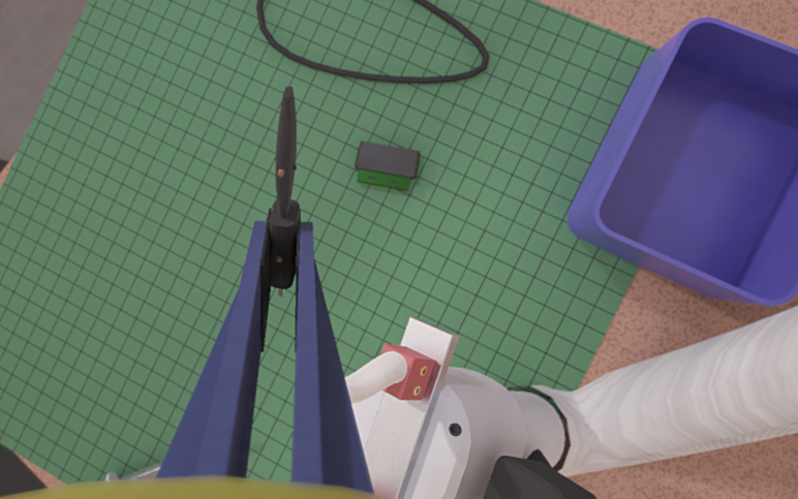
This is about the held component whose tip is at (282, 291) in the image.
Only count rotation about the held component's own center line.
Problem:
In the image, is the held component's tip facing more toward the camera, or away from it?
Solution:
away
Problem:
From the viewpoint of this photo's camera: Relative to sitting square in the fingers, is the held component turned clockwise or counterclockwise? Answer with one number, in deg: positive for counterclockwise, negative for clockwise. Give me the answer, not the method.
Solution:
-9.6
